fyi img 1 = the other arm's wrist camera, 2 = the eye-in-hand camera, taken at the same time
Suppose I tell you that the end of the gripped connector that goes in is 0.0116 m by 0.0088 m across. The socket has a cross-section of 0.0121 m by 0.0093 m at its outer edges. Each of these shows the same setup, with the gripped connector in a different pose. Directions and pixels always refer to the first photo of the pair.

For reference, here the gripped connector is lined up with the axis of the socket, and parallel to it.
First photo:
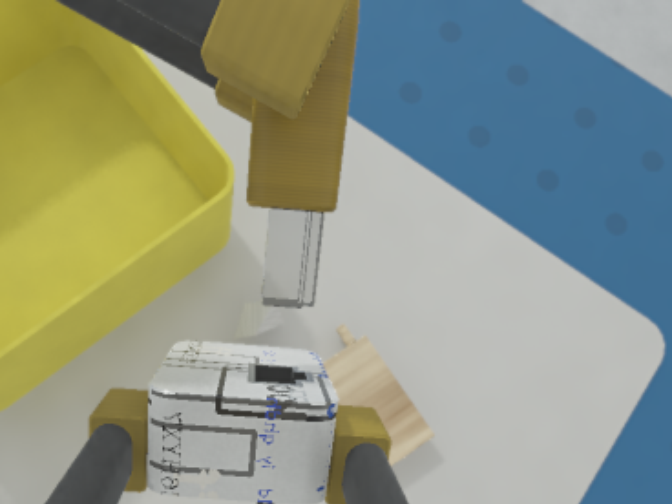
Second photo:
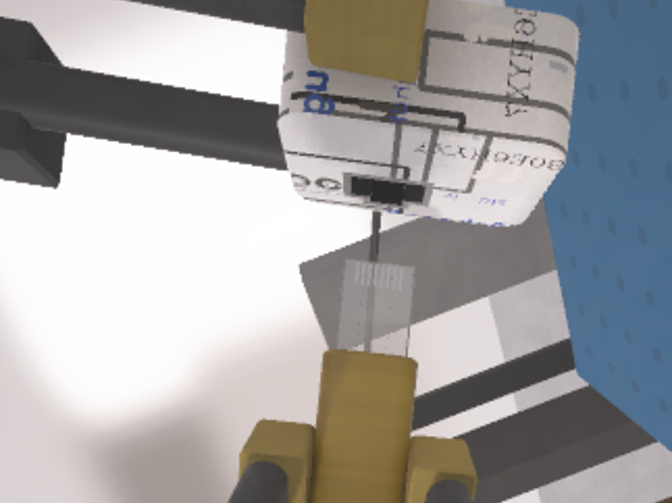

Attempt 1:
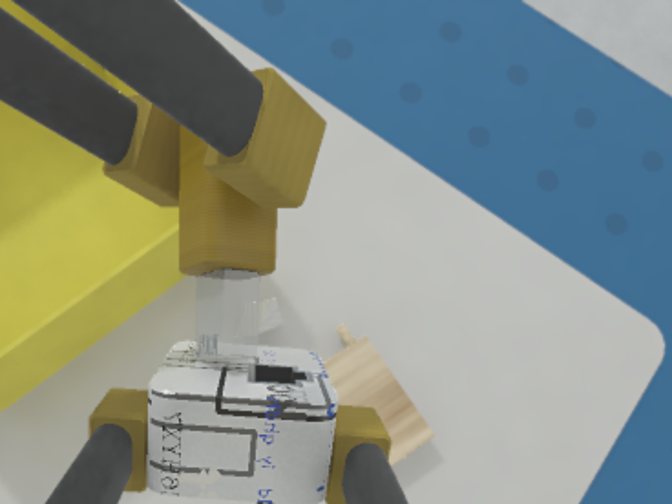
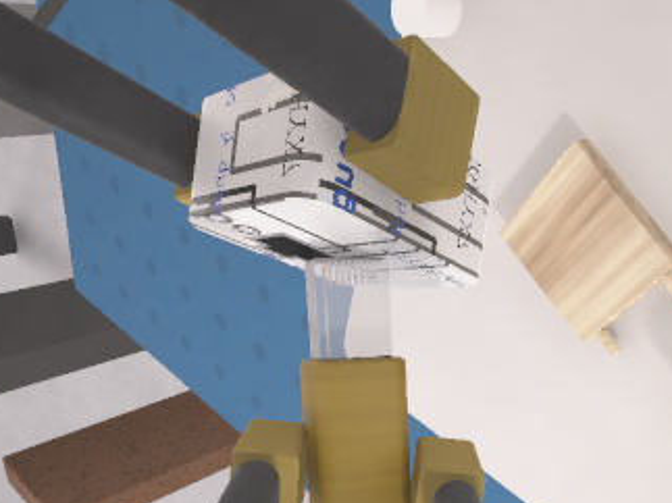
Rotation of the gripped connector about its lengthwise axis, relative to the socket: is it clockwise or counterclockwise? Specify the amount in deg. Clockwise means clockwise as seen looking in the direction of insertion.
29° counterclockwise
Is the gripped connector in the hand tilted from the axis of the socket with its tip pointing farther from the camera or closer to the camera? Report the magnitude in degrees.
13° closer
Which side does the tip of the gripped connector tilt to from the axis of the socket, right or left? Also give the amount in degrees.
3° right
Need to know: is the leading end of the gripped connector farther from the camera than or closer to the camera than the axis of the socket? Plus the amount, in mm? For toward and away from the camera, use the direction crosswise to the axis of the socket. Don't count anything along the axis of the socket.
2.0 mm farther
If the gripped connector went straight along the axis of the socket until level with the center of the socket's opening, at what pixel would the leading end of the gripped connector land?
[223, 367]
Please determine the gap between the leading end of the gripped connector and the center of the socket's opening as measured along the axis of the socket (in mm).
1.8

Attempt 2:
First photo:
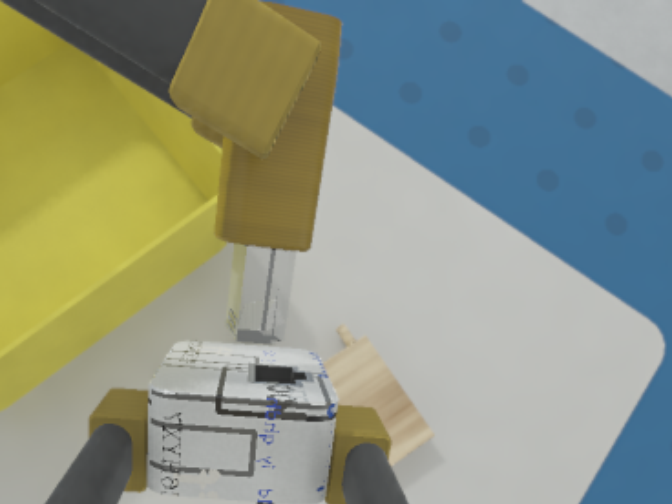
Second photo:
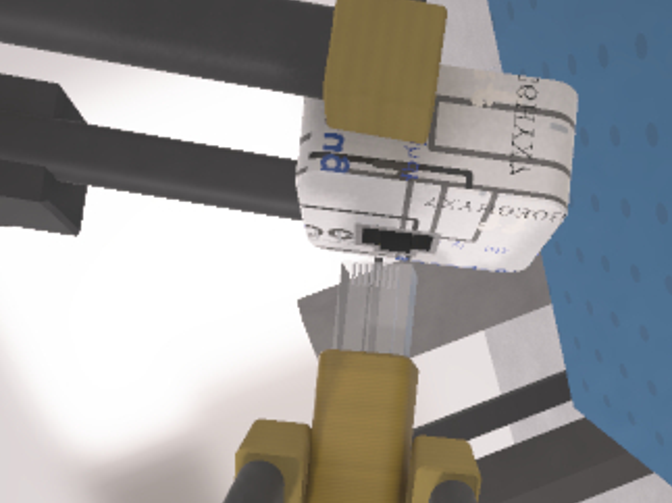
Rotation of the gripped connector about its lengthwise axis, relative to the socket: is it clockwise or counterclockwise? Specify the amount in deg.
12° counterclockwise
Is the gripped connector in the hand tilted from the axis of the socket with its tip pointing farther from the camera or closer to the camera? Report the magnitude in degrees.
0°
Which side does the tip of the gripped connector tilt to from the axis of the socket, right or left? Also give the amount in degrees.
3° left
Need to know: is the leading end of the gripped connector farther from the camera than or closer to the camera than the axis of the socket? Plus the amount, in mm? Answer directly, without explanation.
2.5 mm closer
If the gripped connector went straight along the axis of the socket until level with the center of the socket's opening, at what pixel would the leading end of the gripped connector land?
[246, 375]
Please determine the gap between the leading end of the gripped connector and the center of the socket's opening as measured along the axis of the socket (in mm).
7.0

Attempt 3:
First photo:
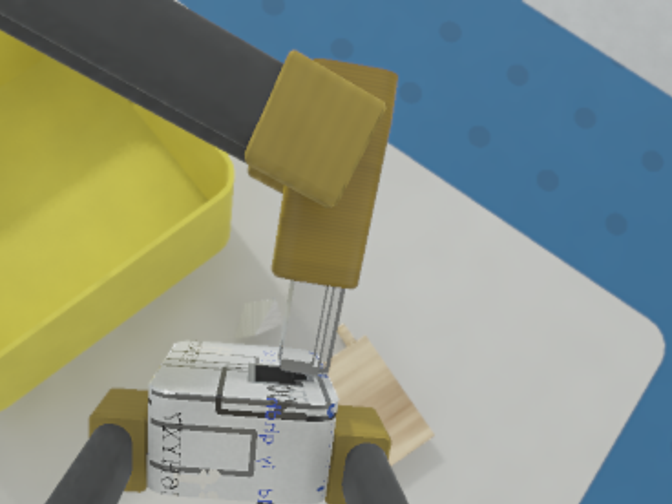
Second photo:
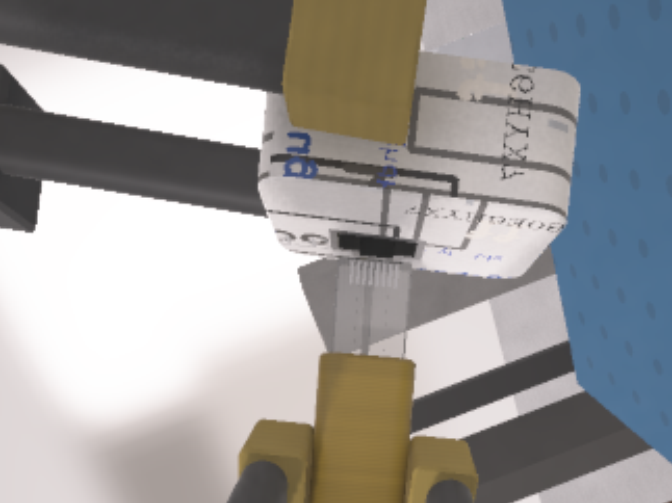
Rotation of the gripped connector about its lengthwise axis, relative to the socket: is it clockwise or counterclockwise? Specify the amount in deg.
0°
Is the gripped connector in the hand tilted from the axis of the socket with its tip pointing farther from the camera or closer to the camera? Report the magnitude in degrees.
2° closer
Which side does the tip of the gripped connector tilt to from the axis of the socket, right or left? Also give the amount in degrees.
4° left
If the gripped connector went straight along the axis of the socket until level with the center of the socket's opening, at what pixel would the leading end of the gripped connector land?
[295, 376]
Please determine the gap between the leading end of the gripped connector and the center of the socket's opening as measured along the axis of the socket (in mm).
1.8

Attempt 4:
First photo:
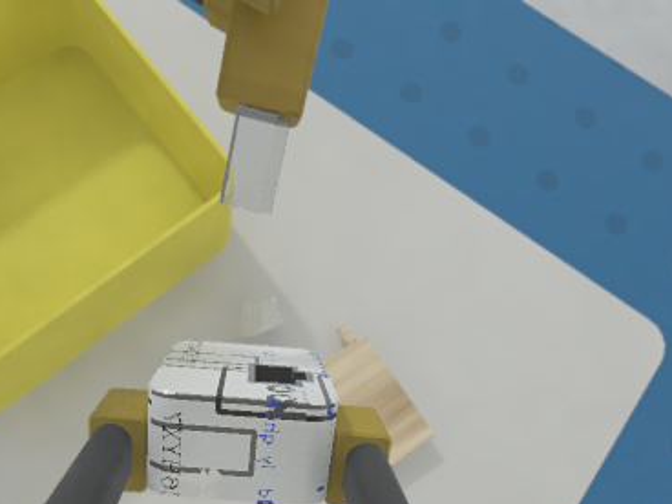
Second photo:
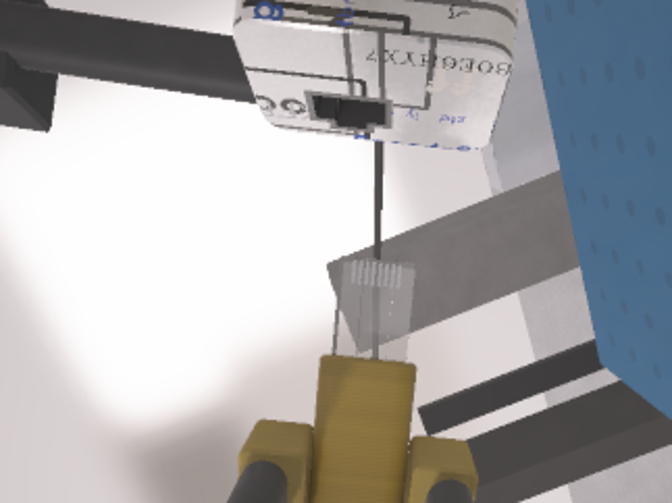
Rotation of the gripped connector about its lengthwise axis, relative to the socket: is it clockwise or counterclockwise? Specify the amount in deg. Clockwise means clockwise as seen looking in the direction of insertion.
0°
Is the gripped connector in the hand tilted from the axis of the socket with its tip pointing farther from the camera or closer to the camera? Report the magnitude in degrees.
0°
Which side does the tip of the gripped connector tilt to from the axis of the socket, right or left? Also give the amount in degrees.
8° left
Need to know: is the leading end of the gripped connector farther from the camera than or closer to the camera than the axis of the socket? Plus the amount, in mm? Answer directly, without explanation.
7.7 mm farther
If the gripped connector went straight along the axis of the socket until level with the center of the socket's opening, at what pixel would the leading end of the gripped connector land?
[229, 360]
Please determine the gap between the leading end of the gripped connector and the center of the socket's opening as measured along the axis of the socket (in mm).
27.4

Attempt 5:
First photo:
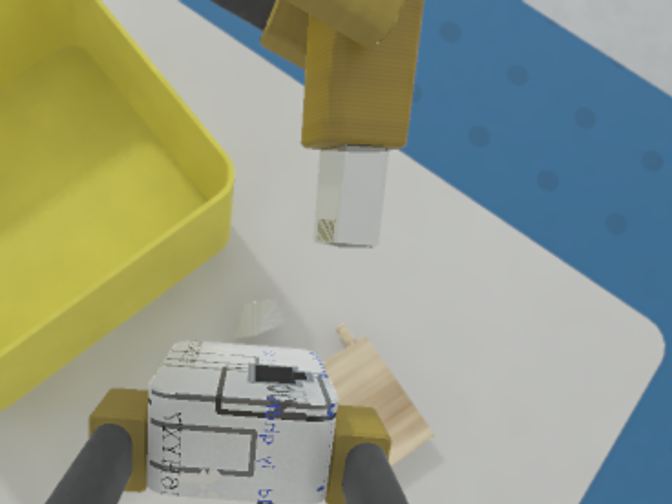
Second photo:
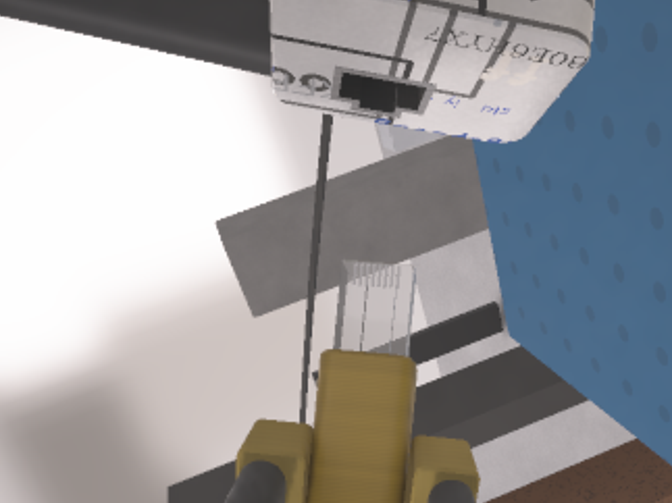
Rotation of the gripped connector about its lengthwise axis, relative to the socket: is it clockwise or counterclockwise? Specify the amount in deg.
14° counterclockwise
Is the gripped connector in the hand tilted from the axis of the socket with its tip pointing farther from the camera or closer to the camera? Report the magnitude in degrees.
1° farther
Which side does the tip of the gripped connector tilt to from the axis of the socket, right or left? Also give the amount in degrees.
2° right
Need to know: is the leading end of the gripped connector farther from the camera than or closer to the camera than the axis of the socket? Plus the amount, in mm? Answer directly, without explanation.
4.0 mm farther
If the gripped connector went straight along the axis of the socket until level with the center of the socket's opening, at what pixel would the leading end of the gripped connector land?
[326, 374]
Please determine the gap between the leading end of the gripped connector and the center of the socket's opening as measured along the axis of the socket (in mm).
22.8
